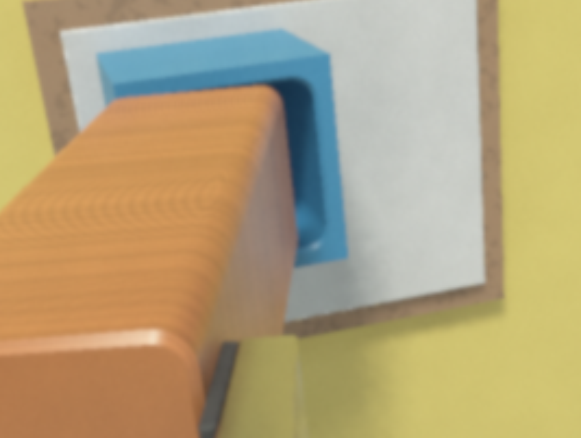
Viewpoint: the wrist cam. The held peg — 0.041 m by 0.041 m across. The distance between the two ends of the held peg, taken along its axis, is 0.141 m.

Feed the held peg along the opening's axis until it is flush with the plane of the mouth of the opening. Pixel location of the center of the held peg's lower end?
(196, 167)
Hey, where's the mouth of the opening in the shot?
(238, 176)
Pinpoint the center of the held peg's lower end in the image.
(204, 179)
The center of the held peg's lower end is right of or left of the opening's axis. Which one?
left
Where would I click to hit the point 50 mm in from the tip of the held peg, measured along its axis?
(170, 248)
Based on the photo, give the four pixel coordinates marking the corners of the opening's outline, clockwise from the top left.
(137, 102), (312, 77), (329, 243), (166, 273)
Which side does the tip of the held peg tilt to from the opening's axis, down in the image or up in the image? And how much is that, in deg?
up, 0.9°
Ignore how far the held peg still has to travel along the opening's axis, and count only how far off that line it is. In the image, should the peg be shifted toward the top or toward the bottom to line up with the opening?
Toward the bottom
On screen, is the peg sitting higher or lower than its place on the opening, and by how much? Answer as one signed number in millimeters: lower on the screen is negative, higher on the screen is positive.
+3 mm
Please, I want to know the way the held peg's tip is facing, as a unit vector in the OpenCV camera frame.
[0.01, -0.44, 0.90]
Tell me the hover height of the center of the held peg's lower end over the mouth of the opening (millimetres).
12 mm
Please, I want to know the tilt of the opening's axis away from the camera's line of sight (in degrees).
17.7°
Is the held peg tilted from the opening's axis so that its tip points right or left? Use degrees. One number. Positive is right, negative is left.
17.2
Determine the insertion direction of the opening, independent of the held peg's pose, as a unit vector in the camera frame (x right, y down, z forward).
[-0.29, -0.41, 0.87]
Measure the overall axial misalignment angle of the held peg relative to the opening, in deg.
17.2°
